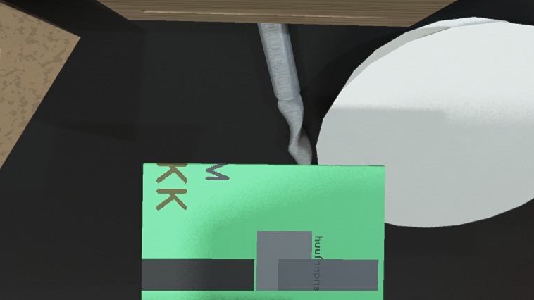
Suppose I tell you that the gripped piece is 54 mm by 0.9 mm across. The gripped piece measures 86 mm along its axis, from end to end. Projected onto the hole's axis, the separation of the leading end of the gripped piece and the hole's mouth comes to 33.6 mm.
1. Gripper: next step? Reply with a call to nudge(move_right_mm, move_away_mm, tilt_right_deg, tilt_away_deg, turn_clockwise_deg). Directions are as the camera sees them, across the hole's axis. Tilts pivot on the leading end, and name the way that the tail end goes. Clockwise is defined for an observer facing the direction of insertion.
nudge(-0.4, 0.0, 0, 0, 0)
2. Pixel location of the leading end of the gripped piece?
(265, 164)
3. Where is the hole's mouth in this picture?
(266, 14)
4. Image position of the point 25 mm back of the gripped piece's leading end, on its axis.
(263, 275)
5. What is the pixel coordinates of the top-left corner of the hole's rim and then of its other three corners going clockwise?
(142, 10), (388, 16), (386, 18), (144, 12)
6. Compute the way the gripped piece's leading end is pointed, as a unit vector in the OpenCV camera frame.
[0.02, -1.00, -0.01]
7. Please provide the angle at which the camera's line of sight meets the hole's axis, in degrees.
78.9°
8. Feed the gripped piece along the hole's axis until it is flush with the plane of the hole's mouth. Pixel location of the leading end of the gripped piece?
(268, 14)
